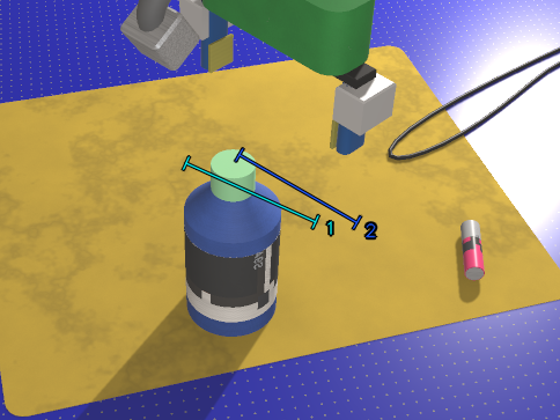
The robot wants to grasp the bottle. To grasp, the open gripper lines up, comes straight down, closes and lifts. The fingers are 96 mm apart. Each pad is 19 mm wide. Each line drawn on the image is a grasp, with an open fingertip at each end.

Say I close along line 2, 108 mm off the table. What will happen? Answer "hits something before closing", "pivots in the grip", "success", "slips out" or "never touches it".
never touches it
